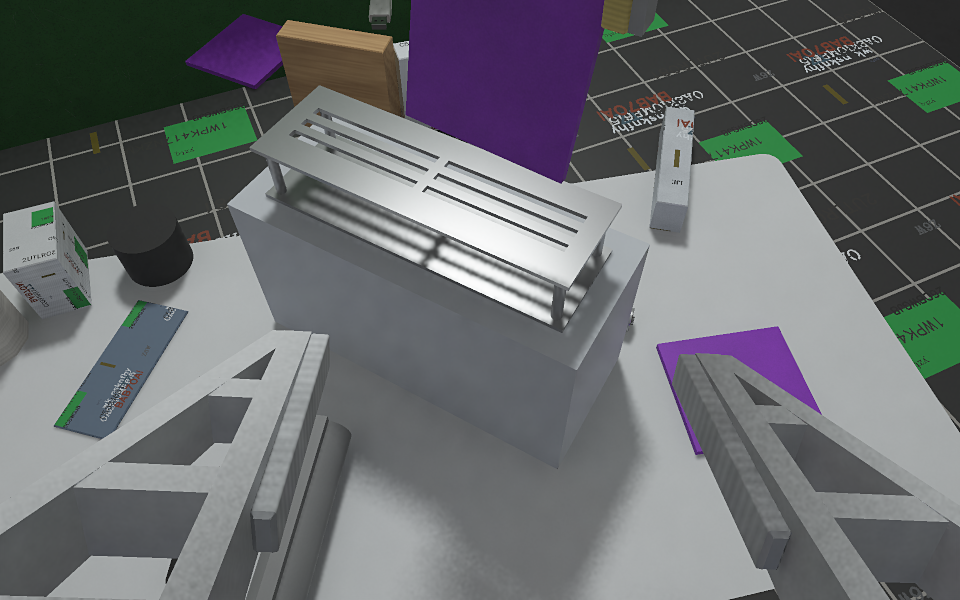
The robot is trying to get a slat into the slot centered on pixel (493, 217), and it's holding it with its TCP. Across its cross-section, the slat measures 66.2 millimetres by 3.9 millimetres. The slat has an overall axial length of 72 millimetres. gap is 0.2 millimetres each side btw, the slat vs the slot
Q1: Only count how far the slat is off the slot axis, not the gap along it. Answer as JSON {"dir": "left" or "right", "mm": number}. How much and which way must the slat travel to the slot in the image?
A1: {"dir": "right", "mm": 4}
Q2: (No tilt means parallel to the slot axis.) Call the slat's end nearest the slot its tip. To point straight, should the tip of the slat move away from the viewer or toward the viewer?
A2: away
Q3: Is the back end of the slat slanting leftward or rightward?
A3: It slants rightward.
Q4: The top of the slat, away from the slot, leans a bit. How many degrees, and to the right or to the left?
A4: 7° to the right
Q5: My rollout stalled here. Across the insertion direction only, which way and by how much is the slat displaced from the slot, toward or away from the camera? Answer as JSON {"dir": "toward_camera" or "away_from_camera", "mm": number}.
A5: {"dir": "away_from_camera", "mm": 2}
